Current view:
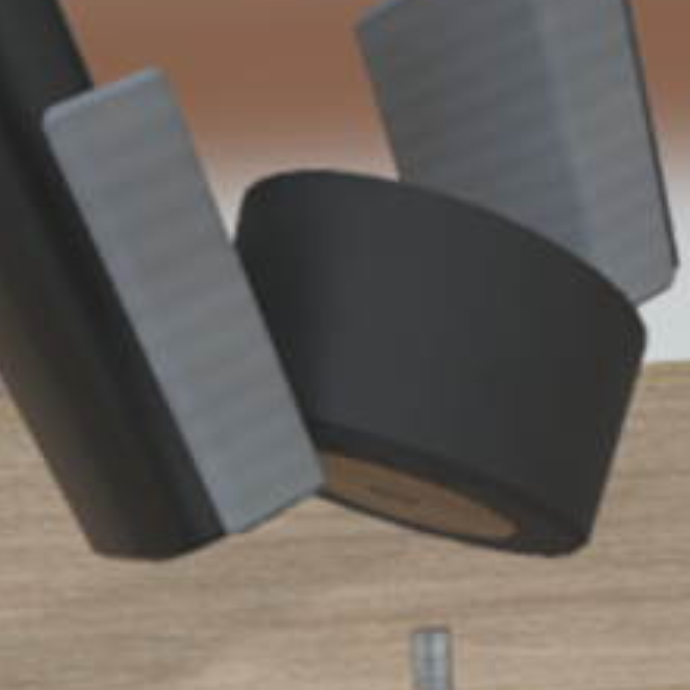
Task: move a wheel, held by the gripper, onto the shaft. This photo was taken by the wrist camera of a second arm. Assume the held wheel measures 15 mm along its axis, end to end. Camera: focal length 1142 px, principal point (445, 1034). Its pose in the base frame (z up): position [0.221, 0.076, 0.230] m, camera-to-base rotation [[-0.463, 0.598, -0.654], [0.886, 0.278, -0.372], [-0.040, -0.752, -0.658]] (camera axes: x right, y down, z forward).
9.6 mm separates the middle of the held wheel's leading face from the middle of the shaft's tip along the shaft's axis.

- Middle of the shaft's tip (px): (430, 629)
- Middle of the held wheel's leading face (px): (394, 496)
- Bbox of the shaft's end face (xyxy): [409, 625, 451, 634]
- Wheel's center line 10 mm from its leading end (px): (429, 358)
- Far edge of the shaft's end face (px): (430, 625)
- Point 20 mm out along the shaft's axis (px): (415, 338)
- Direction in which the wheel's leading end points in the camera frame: [-0.27, 0.93, 0.26]
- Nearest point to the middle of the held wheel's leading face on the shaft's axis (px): (423, 498)
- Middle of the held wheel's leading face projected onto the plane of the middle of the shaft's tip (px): (402, 623)
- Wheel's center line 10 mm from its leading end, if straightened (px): (385, 347)
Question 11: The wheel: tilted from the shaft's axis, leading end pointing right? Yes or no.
No
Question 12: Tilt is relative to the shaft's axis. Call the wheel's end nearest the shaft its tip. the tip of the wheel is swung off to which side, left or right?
left
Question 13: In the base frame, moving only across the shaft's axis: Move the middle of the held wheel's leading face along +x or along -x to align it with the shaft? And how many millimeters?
+x, 1.6 mm
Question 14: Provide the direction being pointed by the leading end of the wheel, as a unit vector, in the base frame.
[0.51, -0.08, -0.85]
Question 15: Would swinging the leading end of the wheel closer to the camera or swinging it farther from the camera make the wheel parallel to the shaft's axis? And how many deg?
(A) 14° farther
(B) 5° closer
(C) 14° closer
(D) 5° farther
A
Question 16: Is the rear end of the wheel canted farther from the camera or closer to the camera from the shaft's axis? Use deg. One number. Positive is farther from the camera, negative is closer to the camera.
14
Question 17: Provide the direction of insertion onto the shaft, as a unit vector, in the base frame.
[0.16, 0.09, -0.98]
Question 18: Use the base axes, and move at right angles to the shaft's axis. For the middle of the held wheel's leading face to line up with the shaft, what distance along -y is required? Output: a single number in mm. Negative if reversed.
-3.5
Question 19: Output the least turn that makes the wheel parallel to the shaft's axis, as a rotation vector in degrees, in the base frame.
[9, 21, 4]
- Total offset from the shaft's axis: 3.8 mm
